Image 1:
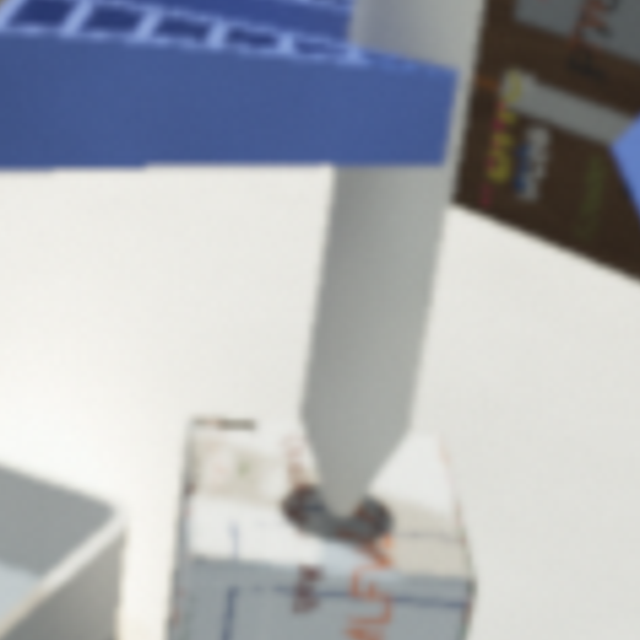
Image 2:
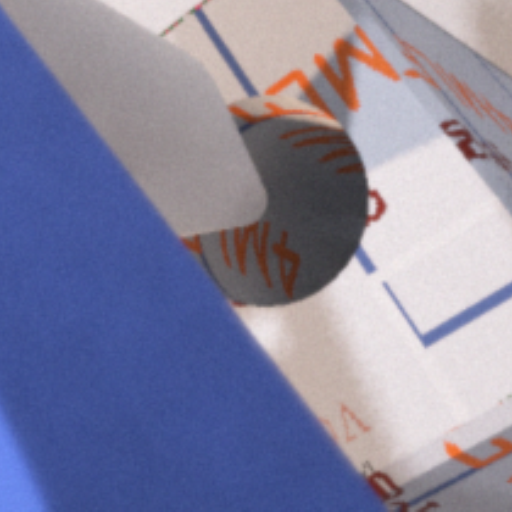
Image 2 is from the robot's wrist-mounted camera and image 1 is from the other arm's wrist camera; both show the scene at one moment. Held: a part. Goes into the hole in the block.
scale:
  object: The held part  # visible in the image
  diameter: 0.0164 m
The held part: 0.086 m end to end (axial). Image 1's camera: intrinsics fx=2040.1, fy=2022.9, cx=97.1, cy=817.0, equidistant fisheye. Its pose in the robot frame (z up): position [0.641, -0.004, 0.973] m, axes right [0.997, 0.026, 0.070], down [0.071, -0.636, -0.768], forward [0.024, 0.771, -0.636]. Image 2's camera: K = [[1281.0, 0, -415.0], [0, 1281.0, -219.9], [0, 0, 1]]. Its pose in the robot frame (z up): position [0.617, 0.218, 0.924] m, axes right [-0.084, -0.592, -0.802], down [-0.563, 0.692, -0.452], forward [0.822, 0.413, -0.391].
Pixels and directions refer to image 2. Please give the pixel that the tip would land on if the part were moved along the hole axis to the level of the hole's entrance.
(244, 201)
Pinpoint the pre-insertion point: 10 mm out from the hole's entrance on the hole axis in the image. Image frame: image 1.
(346, 455)
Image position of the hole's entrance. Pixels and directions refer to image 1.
(337, 513)
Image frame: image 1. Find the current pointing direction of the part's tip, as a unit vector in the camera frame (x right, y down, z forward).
[-0.07, 0.77, 0.64]
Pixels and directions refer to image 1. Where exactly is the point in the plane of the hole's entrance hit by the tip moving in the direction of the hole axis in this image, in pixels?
(340, 509)
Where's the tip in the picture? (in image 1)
(340, 508)
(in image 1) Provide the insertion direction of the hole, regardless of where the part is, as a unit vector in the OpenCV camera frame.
[-0.07, 0.77, 0.64]
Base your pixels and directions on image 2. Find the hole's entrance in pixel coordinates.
(261, 197)
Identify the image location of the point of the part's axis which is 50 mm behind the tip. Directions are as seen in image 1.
(389, 196)
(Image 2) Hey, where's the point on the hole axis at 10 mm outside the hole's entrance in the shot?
(185, 156)
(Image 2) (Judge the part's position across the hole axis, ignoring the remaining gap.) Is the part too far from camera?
Yes
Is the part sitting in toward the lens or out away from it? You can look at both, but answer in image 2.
out
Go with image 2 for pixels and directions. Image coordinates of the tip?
(243, 200)
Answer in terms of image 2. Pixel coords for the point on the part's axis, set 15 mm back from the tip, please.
(128, 138)
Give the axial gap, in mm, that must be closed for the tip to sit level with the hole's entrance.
0.2 mm
